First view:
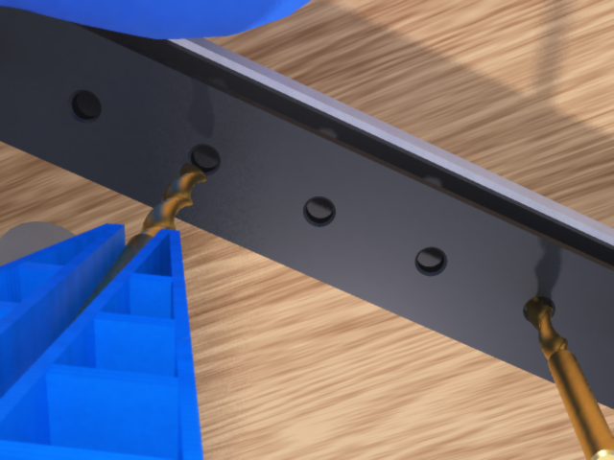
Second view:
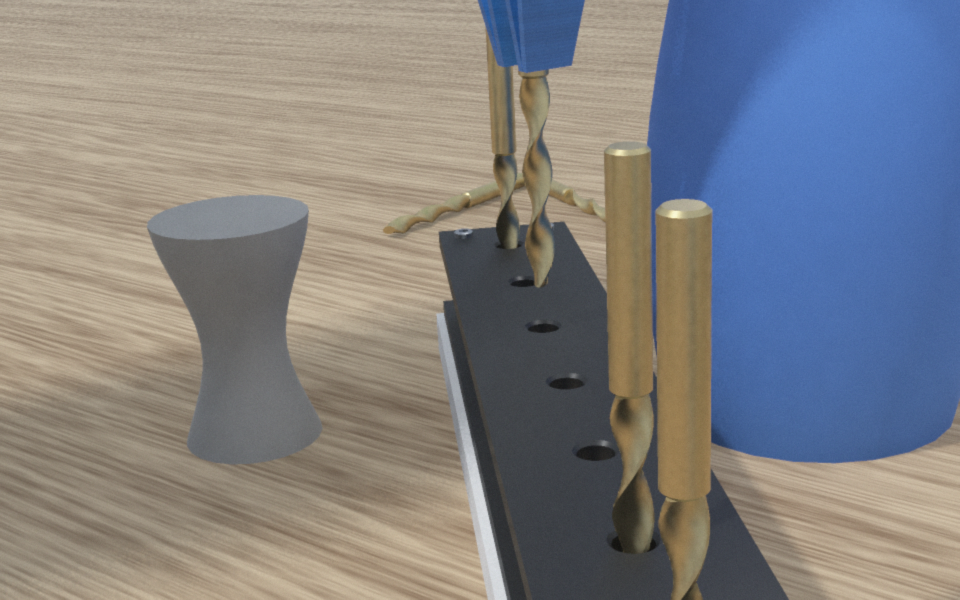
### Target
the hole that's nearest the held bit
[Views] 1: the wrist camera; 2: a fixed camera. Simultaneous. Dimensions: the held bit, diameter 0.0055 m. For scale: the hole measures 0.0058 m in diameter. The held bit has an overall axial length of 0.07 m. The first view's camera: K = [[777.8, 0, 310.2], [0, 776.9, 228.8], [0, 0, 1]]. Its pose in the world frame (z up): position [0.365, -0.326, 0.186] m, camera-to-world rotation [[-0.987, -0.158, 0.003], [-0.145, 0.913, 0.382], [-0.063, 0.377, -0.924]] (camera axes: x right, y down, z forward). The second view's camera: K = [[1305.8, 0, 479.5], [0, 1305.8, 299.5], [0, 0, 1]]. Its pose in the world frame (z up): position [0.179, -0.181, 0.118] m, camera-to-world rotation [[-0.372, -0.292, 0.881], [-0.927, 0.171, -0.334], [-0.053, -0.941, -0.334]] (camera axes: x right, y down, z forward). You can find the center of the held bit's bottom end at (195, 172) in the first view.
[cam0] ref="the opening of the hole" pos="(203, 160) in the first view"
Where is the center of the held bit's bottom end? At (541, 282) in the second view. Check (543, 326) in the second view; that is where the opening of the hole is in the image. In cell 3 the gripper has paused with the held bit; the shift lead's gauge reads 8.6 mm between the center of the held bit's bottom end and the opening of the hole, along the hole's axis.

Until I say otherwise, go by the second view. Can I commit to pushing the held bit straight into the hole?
Yes. It's lined up and straight, so push it straight in.
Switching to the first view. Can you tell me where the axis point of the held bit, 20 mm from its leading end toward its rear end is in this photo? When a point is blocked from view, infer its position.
(172, 207)
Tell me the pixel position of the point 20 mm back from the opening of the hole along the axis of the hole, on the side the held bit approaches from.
(183, 191)
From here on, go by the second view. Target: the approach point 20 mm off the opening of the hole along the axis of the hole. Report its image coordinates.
(539, 224)
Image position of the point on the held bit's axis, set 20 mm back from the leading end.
(537, 178)
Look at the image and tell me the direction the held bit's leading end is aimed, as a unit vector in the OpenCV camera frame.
[0.05, 0.94, 0.33]
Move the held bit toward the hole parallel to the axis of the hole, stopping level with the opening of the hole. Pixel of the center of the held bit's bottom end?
(543, 325)
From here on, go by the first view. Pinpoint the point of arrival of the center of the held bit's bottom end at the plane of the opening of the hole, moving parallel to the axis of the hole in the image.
(203, 159)
